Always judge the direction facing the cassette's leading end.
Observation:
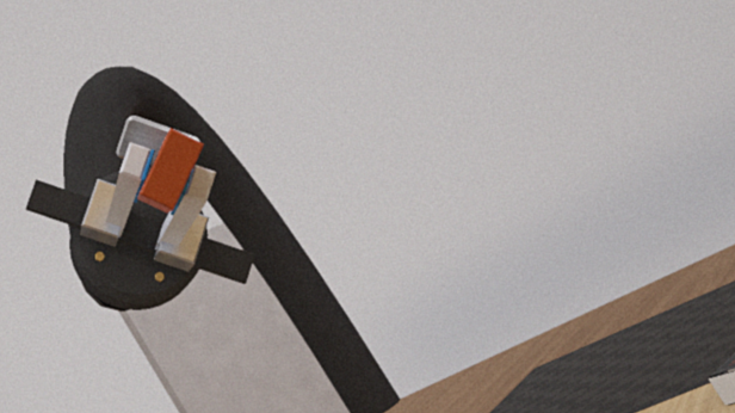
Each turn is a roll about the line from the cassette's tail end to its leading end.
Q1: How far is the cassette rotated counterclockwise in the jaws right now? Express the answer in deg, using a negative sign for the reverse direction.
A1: -6.3
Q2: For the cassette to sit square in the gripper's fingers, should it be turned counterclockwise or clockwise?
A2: counterclockwise
